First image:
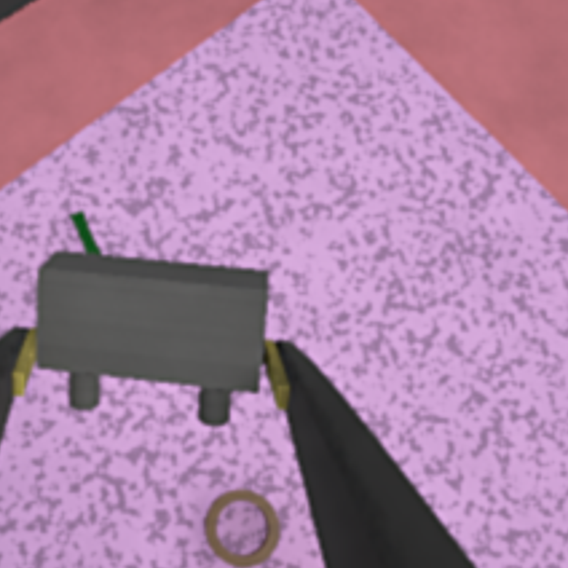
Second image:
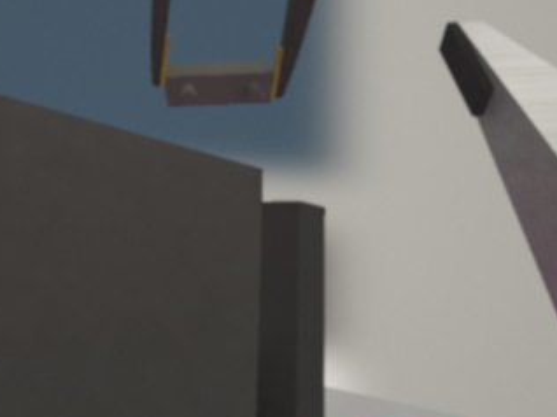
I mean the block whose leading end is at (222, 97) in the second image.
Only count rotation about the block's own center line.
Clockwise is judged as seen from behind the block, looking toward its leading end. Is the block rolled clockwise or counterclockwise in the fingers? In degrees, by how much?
8° clockwise
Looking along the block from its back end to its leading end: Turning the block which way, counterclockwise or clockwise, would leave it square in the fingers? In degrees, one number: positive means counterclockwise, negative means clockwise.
8
